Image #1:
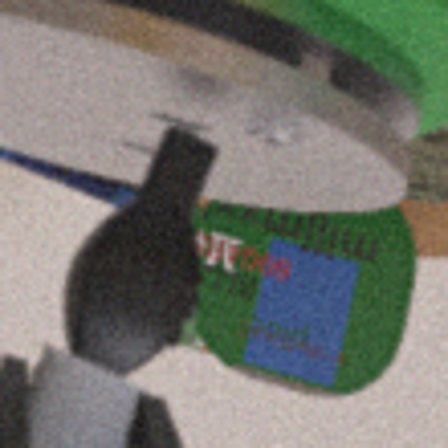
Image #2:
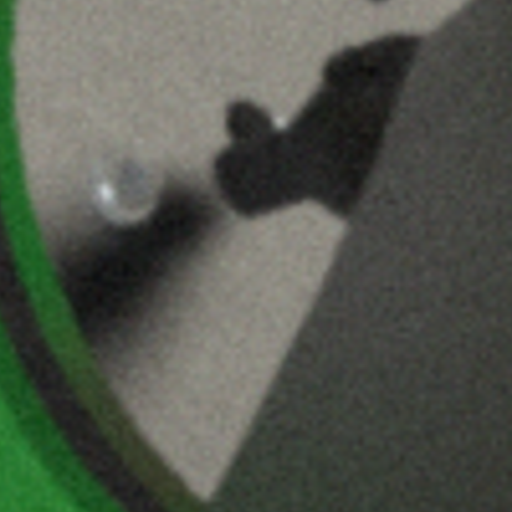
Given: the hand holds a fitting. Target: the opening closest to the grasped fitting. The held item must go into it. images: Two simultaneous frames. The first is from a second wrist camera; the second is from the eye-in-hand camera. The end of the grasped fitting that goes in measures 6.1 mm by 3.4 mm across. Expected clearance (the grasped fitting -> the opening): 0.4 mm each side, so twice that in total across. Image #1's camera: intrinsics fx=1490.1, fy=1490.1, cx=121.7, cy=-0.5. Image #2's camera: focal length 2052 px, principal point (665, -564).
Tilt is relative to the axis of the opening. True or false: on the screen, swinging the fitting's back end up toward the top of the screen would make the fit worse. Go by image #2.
False
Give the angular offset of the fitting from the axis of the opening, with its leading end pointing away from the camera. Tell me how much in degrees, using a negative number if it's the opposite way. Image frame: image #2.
-4
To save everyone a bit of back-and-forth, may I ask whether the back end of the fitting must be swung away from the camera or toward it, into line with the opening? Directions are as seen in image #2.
Toward
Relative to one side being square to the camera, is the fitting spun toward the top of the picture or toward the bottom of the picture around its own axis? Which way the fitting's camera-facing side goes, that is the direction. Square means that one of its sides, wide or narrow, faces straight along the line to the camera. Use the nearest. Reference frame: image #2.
down
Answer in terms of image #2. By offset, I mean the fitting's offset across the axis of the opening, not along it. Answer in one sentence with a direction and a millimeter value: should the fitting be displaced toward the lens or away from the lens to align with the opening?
It should be displaced 6.5 mm away from the lens.
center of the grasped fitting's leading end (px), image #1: (193, 137)
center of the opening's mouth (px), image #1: (179, 123)
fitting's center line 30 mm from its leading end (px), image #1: (74, 418)
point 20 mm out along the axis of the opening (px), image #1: (131, 308)
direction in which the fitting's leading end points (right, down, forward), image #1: [0.40, -0.88, 0.28]
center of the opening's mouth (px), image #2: (261, 135)
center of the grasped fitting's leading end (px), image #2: (236, 183)
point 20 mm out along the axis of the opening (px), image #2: (425, 42)
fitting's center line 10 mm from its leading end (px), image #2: (331, 151)
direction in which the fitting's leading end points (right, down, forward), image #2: [-0.80, 0.40, 0.44]
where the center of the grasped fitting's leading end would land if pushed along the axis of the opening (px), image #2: (216, 194)
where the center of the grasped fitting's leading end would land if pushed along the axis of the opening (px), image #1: (198, 115)
